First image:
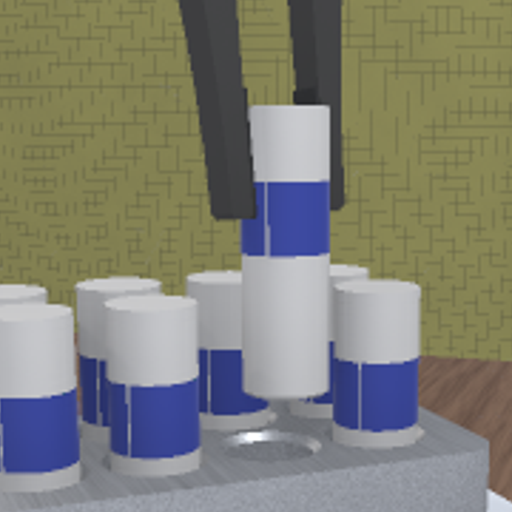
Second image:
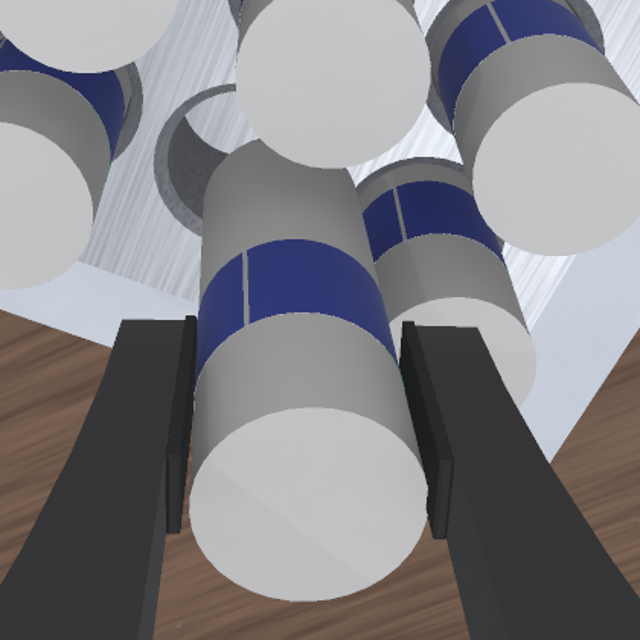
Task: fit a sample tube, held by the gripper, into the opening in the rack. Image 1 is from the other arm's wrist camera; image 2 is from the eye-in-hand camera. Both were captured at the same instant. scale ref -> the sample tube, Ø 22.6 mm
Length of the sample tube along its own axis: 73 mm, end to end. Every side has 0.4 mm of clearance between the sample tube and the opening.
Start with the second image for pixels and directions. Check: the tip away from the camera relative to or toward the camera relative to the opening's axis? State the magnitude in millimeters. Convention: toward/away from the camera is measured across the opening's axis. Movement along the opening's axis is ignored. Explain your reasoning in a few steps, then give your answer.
The second image: tip at (280, 206), opening at (241, 168)
The first image: tip at (286, 392), opening at (269, 445)
Let g be the gap along the axis, d the offset away from the second image's camera, and s the offset to the right in the second image
s ≈ 6.0 mm
In the second image it looks 5.2 mm out along the axis: 0.4 g + 0.92 d - 0.04 s = 5.2
In the first image it looks 14.0 mm out along the axis: 0.96 g - 0.21 d + 0.19 s = 14.0
Solving: g = 13.4 mm, d = 0.1 mm
Answer: Away, 0.1 mm
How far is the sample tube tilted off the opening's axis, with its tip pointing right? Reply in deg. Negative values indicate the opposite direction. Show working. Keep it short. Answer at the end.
Tip at (280, 206)
50 mm back along its center line: (297, 383)
If it were straight, that would be at (282, 397)
The difference has a component of 14.5 px right
At about 9.02 px/mm, that's 14.5 / 9.02 = 1.6 mm
Its back end leans asin(1.6 / 50) = 2° that way, so its tip points left
Answer: -2
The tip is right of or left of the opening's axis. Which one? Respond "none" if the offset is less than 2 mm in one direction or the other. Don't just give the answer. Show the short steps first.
Tip at (280, 206), opening at (241, 168)
Gap along the axis ≈ 13.5 mm
Pushed straight in, it lands at (280, 169)
Its miss has a component of 38.4 px right
Scale that way ≈ 6.43 px/mm
Offset = 38.4 / 6.43 = 6.0 mm
Answer: Right
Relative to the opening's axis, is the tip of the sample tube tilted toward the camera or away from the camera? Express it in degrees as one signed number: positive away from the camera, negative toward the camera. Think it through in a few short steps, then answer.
If it were straight, the sample tube would be seen about 25° from end-on
It's seen about 23° from end-on
Its back end leans 25 - 23 = 2° toward the camera, so its tip points away from the camera
Answer: +2
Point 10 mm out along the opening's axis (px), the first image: (268, 409)
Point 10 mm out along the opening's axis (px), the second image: (240, 194)
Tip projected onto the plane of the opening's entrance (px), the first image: (286, 441)
